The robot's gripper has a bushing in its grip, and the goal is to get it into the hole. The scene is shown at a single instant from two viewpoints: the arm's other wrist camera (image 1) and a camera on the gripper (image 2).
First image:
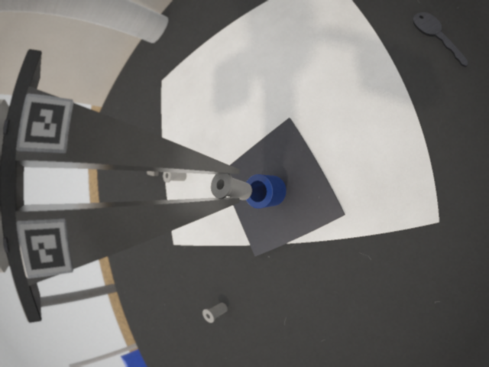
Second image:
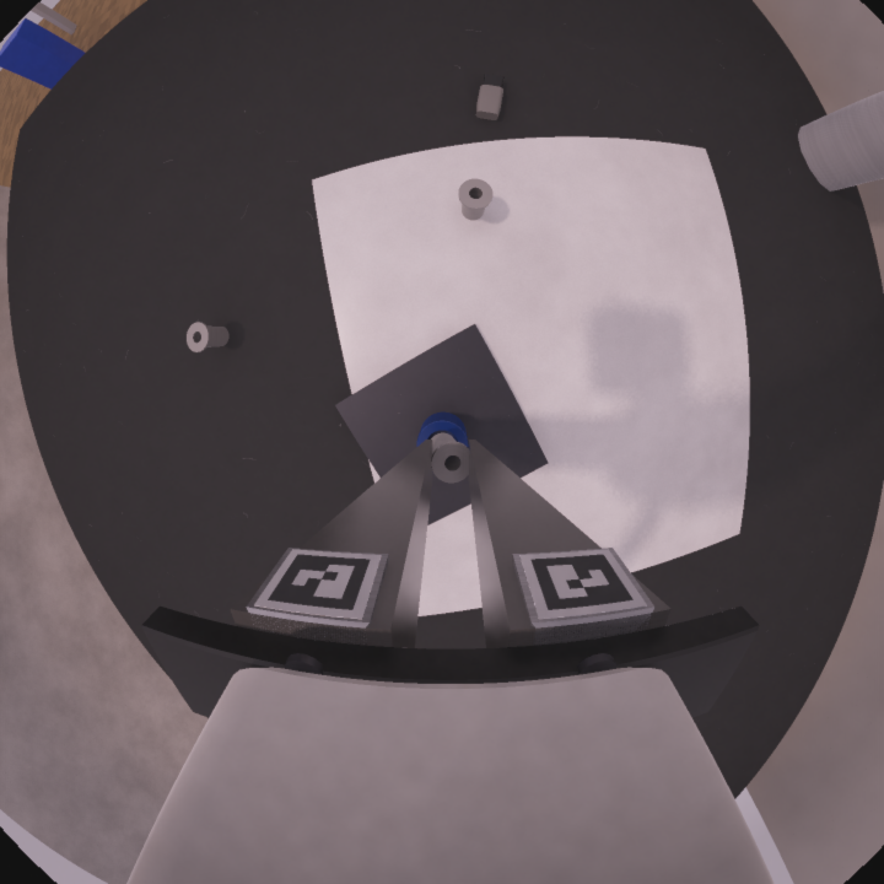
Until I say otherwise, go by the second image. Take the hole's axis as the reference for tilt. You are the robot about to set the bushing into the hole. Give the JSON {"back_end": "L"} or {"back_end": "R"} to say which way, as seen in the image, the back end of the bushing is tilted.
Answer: {"back_end": "R"}
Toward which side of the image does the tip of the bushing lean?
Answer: Left
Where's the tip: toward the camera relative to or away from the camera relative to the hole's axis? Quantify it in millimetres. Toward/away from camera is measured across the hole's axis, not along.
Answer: Toward, 3.2 mm
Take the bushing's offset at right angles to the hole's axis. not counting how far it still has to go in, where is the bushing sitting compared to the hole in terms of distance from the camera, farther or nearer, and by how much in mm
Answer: nearer, 3.2 mm
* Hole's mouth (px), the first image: (257,191)
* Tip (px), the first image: (244,191)
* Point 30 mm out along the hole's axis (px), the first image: (229,192)
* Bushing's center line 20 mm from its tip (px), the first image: (224,185)
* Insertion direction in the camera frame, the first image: [0.61, 0.00, 0.79]
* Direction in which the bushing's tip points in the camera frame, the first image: [0.60, 0.18, 0.78]
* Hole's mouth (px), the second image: (442,446)
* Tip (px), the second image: (442,446)
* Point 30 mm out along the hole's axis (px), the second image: (440,467)
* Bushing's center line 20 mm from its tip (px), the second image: (450,460)
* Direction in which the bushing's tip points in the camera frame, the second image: [-0.18, -0.24, 0.95]
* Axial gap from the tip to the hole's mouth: 11.2 mm
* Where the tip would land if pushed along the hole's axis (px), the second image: (442,439)
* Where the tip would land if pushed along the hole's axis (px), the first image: (253,190)
